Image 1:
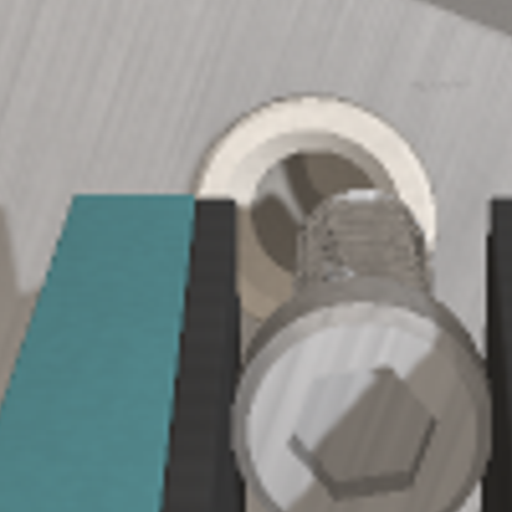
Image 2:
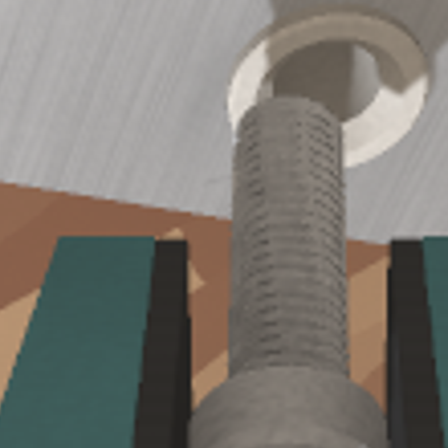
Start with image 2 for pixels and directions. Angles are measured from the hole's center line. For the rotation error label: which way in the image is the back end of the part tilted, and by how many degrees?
Left, 9°

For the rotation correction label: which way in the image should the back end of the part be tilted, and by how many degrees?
Right, 9°

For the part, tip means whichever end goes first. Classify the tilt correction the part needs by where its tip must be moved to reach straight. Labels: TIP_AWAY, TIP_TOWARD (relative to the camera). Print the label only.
TIP_TOWARD

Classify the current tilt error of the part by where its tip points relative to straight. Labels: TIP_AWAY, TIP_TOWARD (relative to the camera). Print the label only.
TIP_AWAY

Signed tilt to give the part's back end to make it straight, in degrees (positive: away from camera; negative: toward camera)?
+3°

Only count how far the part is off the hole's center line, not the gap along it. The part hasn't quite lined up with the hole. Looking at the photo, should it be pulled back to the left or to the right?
It should be pulled back to the right.

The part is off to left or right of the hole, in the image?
Left

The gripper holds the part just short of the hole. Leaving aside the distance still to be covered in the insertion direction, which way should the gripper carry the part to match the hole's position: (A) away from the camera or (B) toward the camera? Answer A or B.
A
